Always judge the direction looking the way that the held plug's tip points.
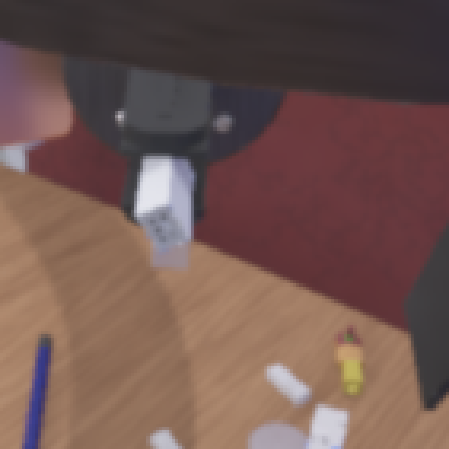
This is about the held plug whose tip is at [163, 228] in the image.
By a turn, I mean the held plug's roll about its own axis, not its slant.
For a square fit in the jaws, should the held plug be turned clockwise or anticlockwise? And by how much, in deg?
29 deg anticlockwise

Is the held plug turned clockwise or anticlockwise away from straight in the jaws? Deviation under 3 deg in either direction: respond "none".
clockwise
